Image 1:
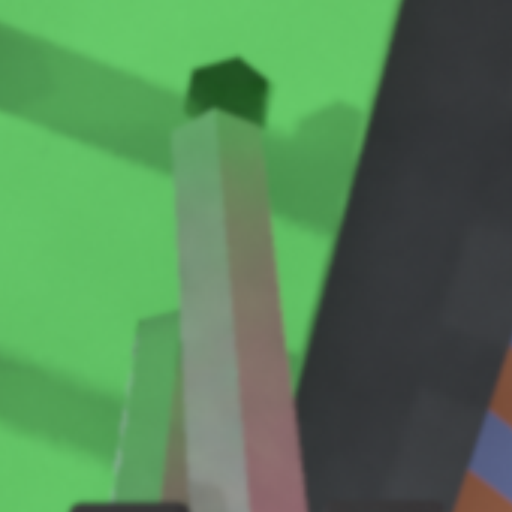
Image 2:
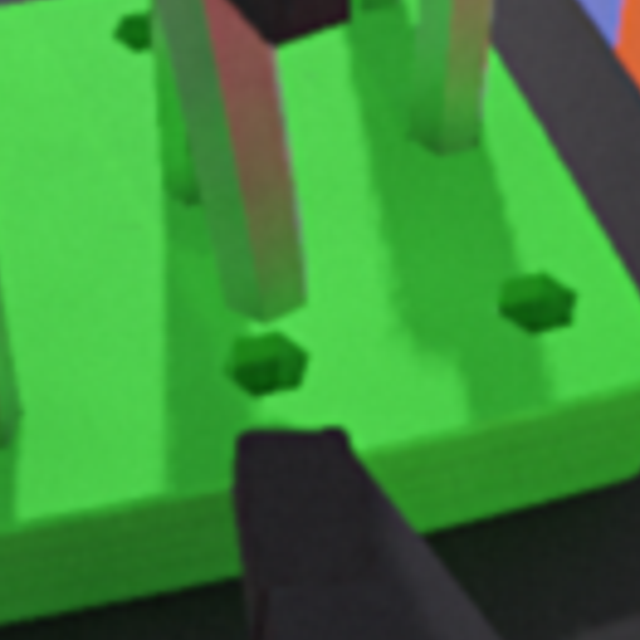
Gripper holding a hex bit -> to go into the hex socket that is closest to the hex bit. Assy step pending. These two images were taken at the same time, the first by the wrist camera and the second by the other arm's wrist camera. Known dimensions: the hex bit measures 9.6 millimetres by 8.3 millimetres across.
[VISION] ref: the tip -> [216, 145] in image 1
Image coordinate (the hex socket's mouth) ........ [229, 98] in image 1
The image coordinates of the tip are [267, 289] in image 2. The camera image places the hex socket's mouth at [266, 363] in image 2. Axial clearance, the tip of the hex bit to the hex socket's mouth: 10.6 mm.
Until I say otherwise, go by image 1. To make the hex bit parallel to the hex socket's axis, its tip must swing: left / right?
Right
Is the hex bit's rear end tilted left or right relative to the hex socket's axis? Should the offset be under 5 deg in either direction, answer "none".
Right
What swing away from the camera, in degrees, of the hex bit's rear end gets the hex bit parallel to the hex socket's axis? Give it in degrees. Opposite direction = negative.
-9
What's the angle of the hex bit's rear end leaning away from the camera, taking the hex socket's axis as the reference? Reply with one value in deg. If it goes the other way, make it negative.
9
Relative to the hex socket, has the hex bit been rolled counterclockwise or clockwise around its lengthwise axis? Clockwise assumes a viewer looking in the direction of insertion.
Counterclockwise
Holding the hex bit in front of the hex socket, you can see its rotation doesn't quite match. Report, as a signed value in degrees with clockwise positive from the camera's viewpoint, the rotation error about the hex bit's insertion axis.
-13 degrees
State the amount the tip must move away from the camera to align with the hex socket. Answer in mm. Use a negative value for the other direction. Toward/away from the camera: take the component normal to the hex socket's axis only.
0.4
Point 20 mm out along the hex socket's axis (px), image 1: [220, 201]
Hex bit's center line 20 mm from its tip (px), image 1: [228, 290]
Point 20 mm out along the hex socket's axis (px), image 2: [267, 230]
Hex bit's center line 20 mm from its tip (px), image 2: [246, 169]
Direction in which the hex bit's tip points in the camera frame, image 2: [0.21, 0.66, 0.72]
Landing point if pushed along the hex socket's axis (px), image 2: [267, 357]
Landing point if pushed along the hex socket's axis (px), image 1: [221, 94]
